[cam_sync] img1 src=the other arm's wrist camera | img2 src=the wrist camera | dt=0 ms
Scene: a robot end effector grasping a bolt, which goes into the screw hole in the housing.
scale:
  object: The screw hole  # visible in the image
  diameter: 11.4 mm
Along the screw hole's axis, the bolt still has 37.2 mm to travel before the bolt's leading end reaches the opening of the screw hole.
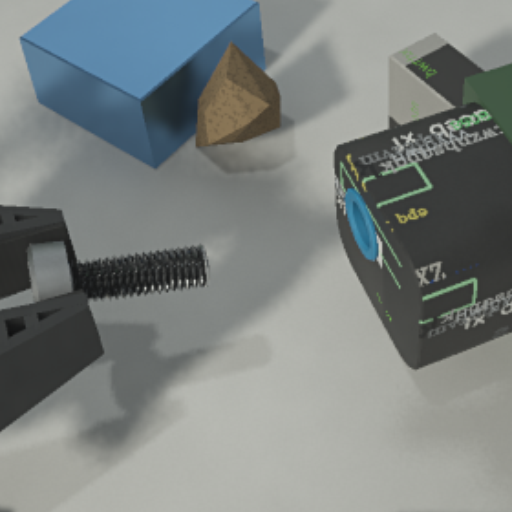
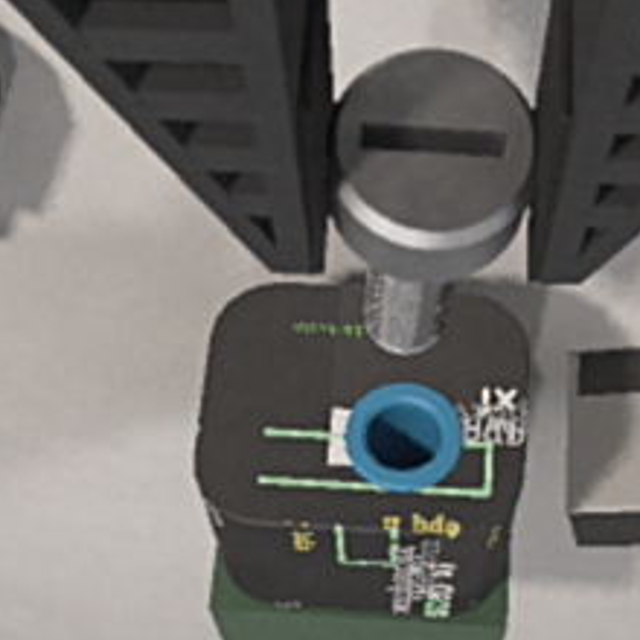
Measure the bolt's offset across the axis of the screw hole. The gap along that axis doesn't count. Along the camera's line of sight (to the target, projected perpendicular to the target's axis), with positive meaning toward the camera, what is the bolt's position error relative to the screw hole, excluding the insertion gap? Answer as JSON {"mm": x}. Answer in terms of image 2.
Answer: {"mm": 3.9}

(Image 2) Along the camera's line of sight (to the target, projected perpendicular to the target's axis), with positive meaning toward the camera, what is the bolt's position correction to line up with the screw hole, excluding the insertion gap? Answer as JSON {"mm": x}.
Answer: {"mm": -3.9}

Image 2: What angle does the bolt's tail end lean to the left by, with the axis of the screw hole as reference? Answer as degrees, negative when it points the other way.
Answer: -3

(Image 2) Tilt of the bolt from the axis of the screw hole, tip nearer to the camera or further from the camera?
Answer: further

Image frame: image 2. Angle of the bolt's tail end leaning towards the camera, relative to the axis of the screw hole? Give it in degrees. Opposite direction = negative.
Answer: 11

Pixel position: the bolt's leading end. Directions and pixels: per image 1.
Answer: (205, 265)

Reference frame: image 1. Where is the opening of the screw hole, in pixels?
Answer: (359, 225)

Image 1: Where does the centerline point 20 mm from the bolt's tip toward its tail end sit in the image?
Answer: (116, 277)

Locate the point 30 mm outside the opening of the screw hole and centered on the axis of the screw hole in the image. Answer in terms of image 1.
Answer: (237, 265)

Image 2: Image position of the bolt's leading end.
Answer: (404, 316)

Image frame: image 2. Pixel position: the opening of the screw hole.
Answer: (403, 434)

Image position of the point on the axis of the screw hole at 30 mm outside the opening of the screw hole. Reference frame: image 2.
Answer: (407, 321)

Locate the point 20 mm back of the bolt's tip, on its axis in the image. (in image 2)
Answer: (417, 239)

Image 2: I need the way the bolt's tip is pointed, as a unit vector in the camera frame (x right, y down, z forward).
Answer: [-0.02, 0.16, 0.99]

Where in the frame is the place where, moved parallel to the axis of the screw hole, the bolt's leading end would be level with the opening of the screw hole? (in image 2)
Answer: (400, 457)

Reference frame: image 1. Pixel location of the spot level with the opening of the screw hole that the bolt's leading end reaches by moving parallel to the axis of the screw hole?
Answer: (359, 215)

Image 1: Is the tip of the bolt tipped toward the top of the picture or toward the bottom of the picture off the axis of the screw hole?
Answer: down

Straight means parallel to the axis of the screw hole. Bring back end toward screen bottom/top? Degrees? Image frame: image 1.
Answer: Toward screen bottom, 9°
